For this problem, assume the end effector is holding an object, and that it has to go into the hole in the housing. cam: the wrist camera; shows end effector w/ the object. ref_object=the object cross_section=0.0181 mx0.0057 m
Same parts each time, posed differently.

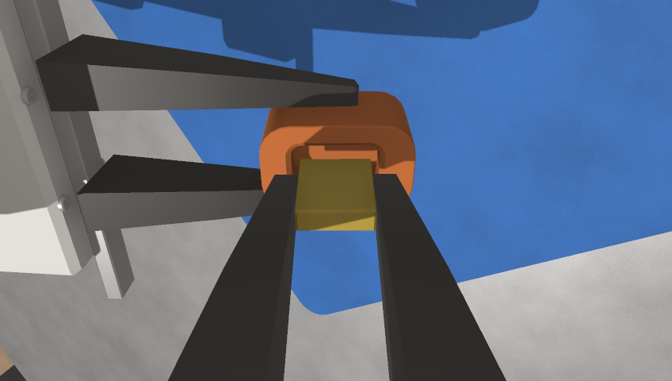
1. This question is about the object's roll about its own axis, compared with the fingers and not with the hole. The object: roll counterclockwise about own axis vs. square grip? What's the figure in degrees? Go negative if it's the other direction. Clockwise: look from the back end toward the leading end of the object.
0
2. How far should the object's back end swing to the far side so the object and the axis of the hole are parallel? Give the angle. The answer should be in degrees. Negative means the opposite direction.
0
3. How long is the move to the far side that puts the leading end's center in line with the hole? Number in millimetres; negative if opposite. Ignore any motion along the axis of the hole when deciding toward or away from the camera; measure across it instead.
0.0
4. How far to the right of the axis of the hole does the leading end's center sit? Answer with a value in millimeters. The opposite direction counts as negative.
0.0
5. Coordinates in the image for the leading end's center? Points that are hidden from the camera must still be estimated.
(335, 167)
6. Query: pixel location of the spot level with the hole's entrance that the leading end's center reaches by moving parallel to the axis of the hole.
(335, 166)

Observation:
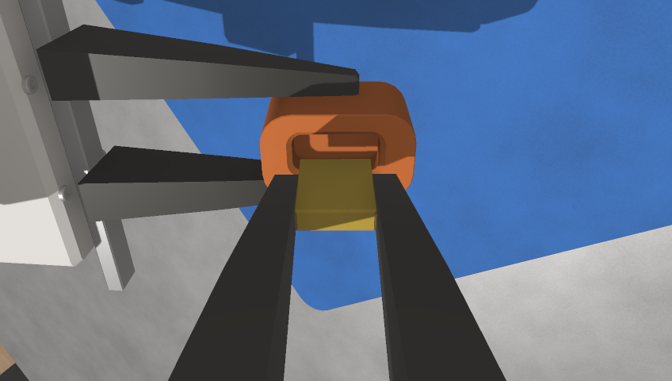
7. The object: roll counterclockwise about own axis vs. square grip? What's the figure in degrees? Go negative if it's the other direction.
0
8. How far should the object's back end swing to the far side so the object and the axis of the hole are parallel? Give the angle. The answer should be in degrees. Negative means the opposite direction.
0
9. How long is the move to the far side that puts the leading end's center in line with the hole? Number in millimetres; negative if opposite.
-2.4
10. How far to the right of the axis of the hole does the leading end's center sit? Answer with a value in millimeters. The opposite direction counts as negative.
-0.2
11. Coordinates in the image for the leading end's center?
(335, 167)
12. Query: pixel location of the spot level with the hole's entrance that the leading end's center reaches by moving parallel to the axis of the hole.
(335, 163)

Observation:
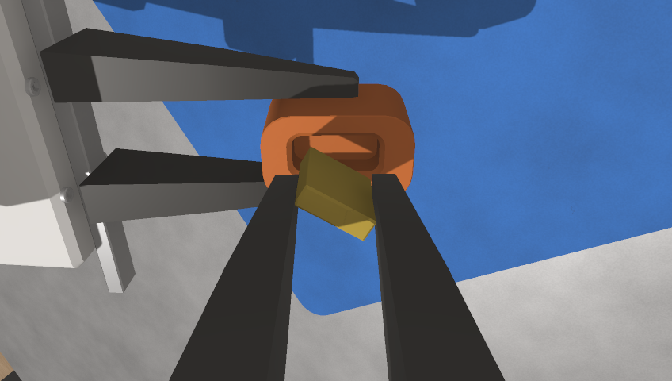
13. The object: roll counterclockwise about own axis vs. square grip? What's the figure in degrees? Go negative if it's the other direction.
-31
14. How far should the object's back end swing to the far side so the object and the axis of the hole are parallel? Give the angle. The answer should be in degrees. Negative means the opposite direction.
6
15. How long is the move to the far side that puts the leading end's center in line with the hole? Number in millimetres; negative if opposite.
-2.5
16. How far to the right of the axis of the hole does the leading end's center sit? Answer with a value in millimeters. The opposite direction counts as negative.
0.0
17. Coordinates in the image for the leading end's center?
(335, 171)
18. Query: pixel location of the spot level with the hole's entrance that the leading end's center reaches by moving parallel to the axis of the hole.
(335, 164)

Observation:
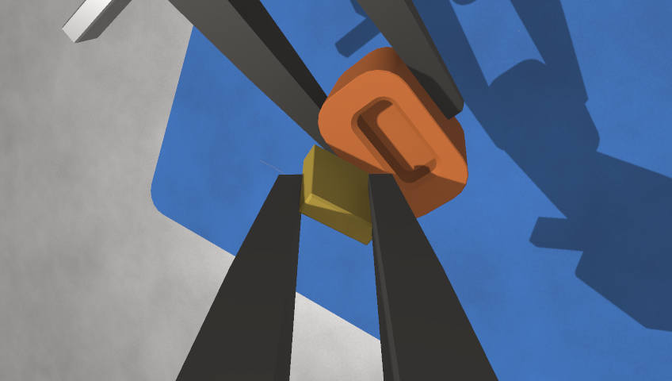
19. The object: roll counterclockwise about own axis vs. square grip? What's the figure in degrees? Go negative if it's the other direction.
-32
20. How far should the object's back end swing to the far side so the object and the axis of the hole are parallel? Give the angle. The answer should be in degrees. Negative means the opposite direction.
-1
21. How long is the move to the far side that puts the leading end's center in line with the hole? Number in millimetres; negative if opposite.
-9.8
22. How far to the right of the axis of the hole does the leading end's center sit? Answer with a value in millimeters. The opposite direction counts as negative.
-12.5
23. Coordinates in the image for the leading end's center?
(339, 167)
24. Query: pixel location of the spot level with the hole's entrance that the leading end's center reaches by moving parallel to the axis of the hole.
(340, 164)

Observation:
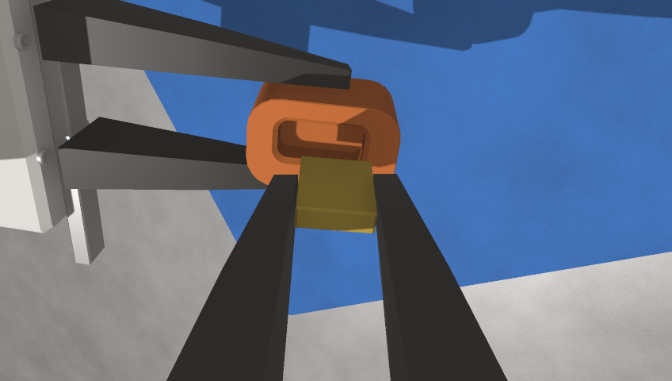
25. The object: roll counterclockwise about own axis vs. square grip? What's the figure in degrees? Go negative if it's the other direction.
-6
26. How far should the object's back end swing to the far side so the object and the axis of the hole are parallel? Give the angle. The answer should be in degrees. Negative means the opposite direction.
-2
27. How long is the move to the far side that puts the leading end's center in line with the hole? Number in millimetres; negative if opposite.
-3.9
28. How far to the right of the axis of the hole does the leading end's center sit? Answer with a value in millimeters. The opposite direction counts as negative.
4.2
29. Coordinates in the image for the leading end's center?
(335, 167)
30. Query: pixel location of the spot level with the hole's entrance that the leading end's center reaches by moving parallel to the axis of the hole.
(335, 158)

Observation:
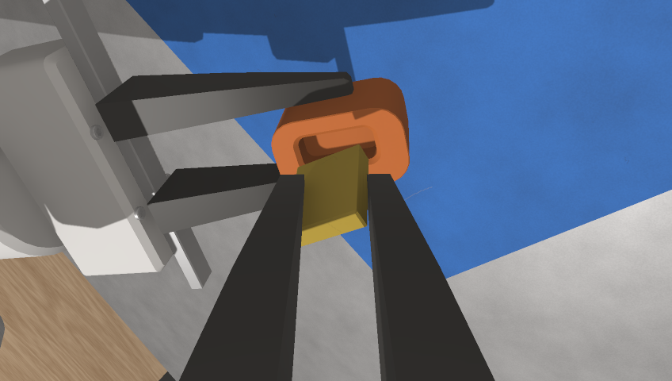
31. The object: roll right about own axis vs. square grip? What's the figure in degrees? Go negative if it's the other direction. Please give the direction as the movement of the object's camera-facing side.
-28
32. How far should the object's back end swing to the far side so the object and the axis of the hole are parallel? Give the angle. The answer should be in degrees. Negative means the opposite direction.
-9
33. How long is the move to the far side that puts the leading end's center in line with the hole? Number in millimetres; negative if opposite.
7.9
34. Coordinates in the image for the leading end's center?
(332, 162)
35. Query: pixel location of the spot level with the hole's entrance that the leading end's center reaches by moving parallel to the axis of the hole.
(340, 126)

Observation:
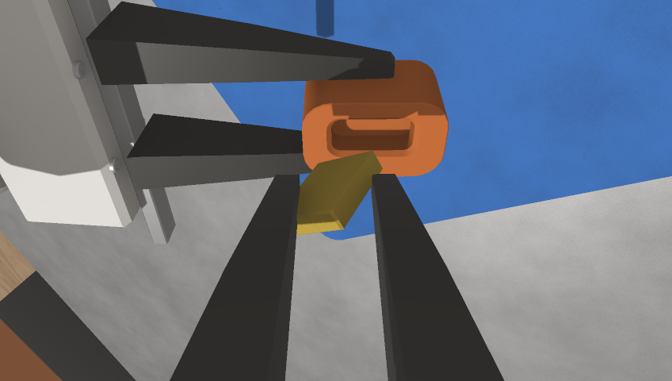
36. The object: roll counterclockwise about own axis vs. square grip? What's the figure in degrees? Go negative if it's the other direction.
31
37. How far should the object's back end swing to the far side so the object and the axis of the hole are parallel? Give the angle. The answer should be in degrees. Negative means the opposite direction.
3
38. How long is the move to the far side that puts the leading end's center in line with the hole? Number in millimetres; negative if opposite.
2.4
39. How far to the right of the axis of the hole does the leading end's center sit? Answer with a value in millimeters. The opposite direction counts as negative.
-6.6
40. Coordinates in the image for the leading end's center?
(350, 164)
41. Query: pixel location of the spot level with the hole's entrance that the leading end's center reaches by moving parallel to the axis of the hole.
(348, 132)

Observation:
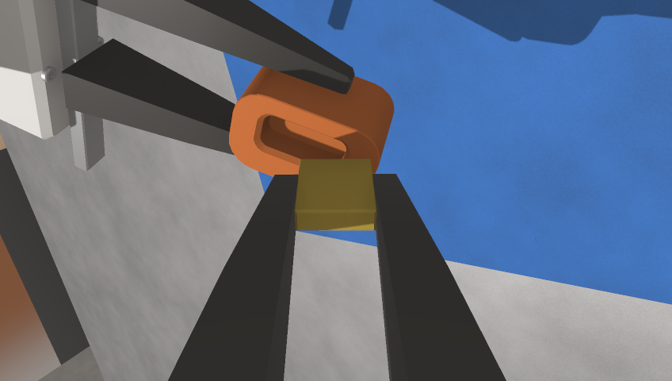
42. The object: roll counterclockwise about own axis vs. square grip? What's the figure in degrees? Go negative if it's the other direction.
0
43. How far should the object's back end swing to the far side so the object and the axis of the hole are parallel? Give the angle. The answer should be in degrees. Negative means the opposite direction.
14
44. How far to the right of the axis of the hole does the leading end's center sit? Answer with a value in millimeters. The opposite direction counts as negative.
10.4
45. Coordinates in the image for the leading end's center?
(335, 167)
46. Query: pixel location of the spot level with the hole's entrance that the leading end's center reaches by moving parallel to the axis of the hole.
(338, 160)
